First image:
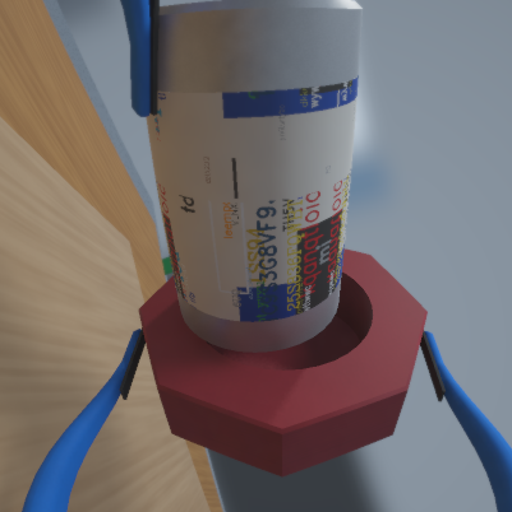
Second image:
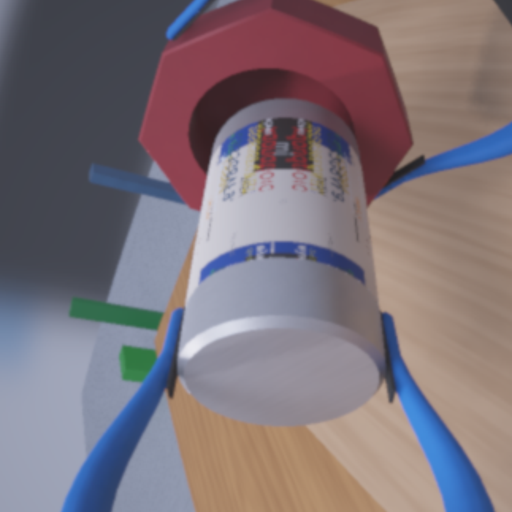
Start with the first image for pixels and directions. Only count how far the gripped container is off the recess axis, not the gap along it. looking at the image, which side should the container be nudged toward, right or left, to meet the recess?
right
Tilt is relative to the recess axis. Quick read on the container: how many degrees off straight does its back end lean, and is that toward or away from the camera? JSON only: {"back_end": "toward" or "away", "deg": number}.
{"back_end": "toward", "deg": 2.3}
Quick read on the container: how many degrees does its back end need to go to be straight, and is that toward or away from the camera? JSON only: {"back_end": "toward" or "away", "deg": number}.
{"back_end": "away", "deg": 2.3}
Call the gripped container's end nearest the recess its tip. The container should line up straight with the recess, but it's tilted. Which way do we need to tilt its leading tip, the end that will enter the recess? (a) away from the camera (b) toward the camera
b
